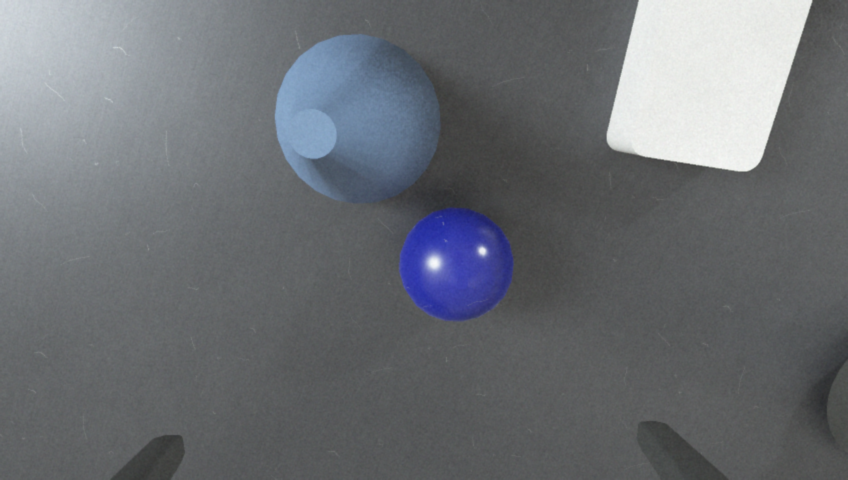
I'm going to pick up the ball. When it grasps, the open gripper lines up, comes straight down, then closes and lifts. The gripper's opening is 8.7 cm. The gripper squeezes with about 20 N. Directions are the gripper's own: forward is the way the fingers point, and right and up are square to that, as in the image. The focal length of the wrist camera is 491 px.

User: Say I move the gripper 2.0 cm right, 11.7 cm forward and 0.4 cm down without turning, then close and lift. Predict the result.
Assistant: It's held firmly, and lifts cleanly.
